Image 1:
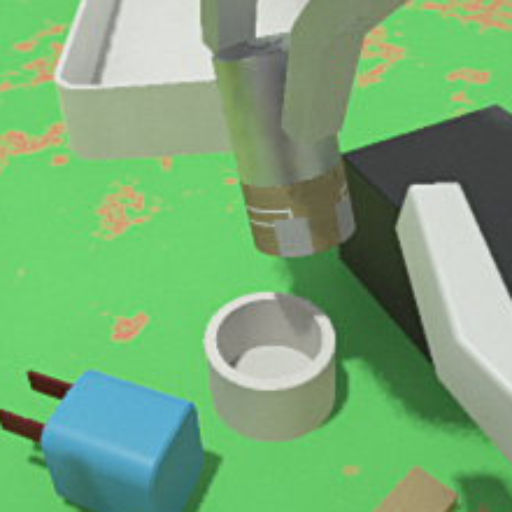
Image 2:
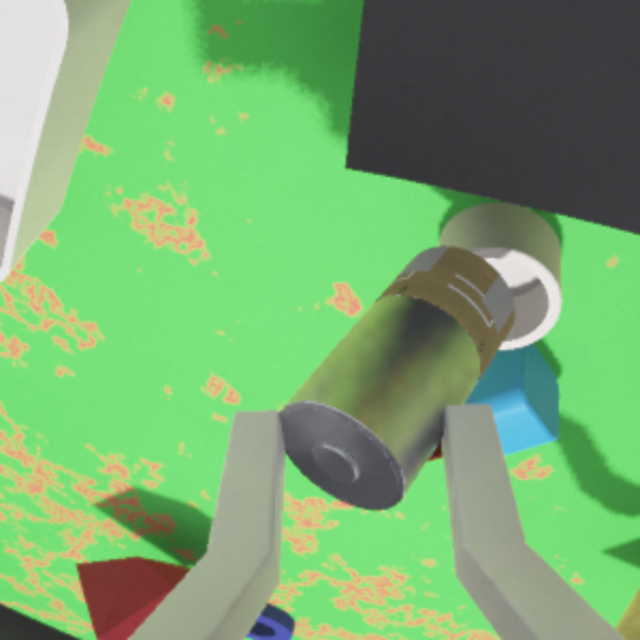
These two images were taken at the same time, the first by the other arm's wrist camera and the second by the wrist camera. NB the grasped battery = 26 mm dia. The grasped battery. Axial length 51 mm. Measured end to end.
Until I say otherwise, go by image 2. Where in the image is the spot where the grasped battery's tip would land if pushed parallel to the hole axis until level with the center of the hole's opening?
[467, 243]

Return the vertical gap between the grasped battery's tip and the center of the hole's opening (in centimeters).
1.98

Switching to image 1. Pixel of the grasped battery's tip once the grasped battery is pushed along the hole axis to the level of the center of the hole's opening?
[305, 292]

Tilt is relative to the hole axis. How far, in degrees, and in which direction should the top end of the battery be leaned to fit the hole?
9° to the right

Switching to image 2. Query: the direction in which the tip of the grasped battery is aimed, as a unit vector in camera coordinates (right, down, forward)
[0.48, -0.63, 0.61]

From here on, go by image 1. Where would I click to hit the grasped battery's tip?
[304, 235]

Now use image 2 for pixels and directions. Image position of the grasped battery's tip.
[459, 297]

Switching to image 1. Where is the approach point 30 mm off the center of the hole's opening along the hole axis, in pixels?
[263, 246]

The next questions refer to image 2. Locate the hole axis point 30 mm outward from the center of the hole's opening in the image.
[485, 390]

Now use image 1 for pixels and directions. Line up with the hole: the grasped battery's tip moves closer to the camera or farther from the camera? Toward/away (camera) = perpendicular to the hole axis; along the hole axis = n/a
closer

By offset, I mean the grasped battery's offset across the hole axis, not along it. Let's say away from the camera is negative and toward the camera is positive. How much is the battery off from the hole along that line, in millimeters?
-15.9 mm

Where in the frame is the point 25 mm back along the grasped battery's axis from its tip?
[284, 143]

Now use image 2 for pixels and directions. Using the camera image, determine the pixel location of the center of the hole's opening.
[494, 302]

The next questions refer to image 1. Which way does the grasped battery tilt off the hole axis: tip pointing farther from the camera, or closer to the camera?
closer

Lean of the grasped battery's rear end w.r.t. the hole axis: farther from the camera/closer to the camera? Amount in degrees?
17° farther

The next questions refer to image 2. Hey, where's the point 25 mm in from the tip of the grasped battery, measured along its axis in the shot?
[405, 369]

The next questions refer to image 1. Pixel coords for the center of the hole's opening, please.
[268, 336]

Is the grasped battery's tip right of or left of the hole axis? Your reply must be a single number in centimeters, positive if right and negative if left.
1.01

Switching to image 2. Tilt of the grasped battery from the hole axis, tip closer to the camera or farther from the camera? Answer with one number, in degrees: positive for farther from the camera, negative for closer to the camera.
1

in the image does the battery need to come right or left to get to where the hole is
right

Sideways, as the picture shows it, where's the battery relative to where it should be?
Too far left
